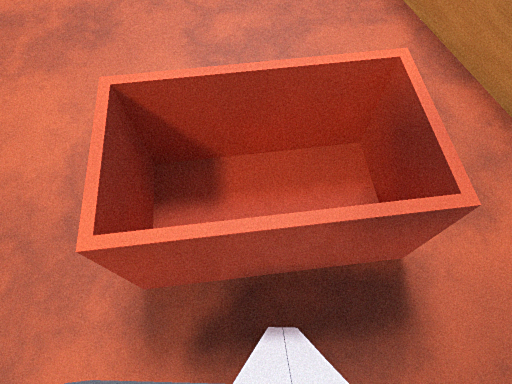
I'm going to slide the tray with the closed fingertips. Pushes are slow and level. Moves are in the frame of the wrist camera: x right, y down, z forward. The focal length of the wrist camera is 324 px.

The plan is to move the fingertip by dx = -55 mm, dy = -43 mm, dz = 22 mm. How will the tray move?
It slides, and turns clockwise by about 25° (seen from above).

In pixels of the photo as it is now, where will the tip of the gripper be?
(152, 213)

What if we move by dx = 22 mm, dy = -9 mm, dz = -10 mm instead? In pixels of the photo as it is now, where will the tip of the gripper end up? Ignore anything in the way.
(351, 320)
